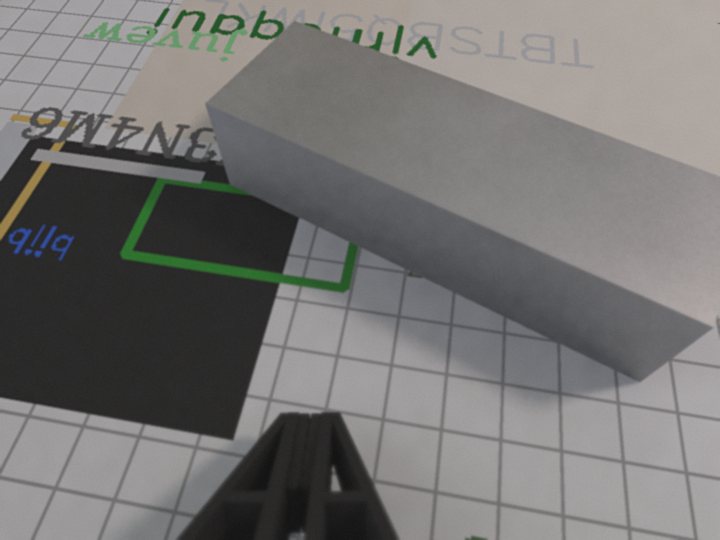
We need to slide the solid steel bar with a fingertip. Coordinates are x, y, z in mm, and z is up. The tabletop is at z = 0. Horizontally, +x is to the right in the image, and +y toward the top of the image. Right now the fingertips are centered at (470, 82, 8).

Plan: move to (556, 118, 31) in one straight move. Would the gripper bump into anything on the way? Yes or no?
Yes
